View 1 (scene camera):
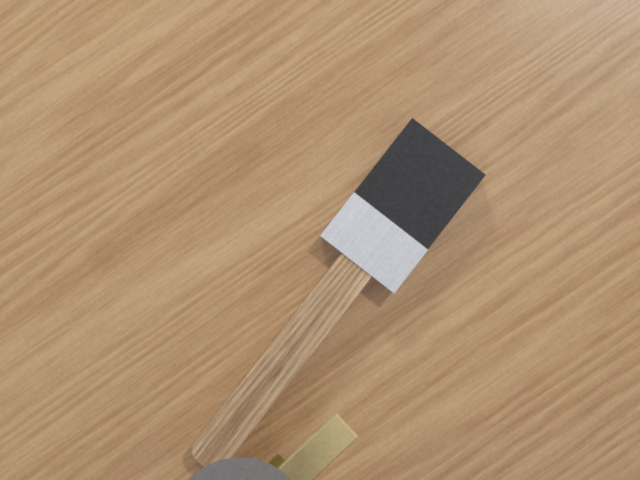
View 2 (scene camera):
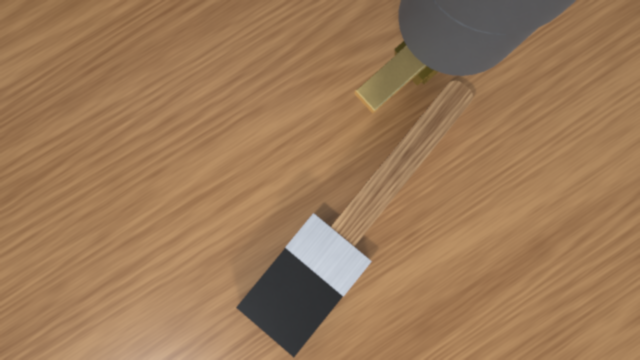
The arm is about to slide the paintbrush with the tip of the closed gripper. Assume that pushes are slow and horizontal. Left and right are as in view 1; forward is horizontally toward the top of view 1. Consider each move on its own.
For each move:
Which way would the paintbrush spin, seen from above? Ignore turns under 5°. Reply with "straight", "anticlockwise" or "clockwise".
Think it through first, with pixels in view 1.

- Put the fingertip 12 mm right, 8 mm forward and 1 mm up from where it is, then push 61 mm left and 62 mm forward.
Center of mass: (350, 272)
Path: (276, 472) to (148, 342)
Looking along the push, its line passes 92 mm left of the center of mass.
Pushing on the left turns it clockwise.
Answer: clockwise

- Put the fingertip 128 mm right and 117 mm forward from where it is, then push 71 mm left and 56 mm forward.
Center of mass: (350, 272)
Path: (519, 243) to (370, 128)
Looking along the push, its line passes 61 mm right of the center of mass.
Pushing on the right turns it counterclockwise.
Answer: anticlockwise

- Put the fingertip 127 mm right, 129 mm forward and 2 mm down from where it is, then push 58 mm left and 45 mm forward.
Center of mass: (350, 272)
Path: (515, 217) to (394, 123)
Looking along the push, its line passes 70 mm right of the center of mass.
Pushing on the right turns it counterclockwise.
Answer: anticlockwise

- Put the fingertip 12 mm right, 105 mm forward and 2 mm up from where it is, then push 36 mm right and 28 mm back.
Center of mass: (350, 272)
Path: (277, 267) to (353, 326)
Looking along the push, its line passes 19 mm right of the center of mass.
Pushing on the right turns it counterclockwise.
Answer: anticlockwise

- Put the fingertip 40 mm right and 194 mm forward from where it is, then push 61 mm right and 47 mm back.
Center of mass: (350, 272)
Path: (336, 83) to (462, 181)
Looking along the push, its line passes 67 mm left of the center of mass.
Pushing on the left turns it clockwise.
Answer: clockwise

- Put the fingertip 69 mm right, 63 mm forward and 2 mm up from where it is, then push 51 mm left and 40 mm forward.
Center of mass: (350, 272)
Path: (397, 355) to (290, 271)
Looking along the push, its line passes 17 mm left of the center of mass.
Pushing on the left turns it clockwise.
Answer: clockwise
